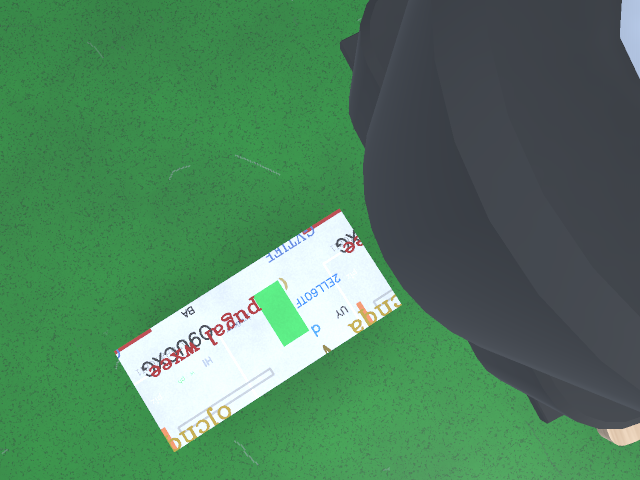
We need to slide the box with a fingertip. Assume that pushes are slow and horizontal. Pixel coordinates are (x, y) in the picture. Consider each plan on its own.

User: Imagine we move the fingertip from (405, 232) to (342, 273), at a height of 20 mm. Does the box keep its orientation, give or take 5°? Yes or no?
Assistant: Yes

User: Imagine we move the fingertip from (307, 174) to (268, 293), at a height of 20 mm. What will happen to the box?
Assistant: It slides, and turns clockwise by about 10° (seen from above).

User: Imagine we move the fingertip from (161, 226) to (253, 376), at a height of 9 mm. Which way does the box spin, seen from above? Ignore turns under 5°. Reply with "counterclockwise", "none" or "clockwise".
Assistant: counterclockwise

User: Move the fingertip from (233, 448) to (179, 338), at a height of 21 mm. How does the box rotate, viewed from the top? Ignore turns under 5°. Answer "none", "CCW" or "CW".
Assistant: CW

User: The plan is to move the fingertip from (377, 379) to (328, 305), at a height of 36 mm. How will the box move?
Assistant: It slides, and turns counterclockwise by about 20° (seen from above).

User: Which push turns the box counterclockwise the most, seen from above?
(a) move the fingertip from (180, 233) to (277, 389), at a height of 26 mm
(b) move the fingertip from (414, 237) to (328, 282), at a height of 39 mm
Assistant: (a)

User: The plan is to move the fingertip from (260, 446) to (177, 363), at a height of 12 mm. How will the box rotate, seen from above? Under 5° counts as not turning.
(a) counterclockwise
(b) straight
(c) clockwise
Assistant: c

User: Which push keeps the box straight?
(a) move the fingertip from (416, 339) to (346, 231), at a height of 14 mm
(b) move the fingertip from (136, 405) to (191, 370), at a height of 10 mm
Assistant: (b)

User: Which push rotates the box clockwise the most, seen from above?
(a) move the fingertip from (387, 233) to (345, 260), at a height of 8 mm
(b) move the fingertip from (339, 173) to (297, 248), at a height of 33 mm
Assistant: (b)
